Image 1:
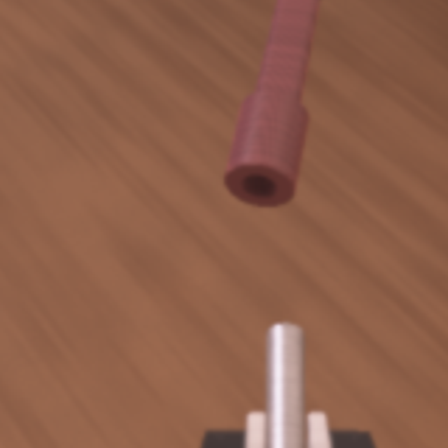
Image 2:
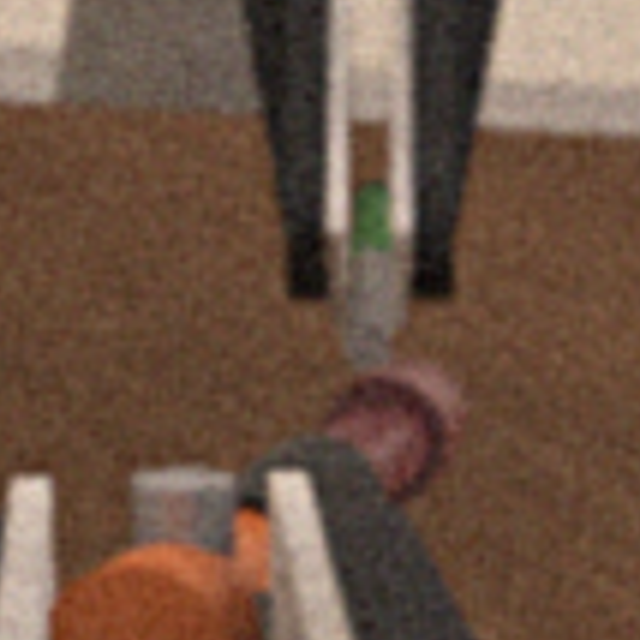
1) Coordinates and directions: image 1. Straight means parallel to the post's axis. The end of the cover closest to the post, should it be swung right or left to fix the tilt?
It should be swung right.

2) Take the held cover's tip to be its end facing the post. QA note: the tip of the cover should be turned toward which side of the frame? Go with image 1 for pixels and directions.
Right

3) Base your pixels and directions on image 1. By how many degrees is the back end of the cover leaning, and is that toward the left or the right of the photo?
9°, toward the right.

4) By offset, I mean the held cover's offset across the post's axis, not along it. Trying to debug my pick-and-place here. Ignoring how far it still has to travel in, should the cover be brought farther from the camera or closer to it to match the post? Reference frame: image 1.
Closer

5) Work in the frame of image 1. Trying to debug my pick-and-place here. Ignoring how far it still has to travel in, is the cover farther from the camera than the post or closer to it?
Farther

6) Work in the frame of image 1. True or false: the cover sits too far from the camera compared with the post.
True

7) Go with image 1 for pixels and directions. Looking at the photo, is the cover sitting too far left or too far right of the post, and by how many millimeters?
Too far left, 4.0 mm

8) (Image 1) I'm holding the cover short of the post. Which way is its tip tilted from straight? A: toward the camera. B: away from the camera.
B

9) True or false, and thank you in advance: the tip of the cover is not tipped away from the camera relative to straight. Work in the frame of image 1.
False

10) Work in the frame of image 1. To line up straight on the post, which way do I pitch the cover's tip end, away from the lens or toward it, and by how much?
Toward the lens, 3°
